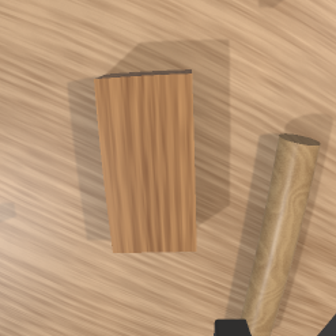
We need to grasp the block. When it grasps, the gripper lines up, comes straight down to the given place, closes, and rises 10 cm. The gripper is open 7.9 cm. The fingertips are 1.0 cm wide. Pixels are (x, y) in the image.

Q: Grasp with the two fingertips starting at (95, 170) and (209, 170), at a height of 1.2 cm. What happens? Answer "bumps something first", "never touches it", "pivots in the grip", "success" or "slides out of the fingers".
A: success
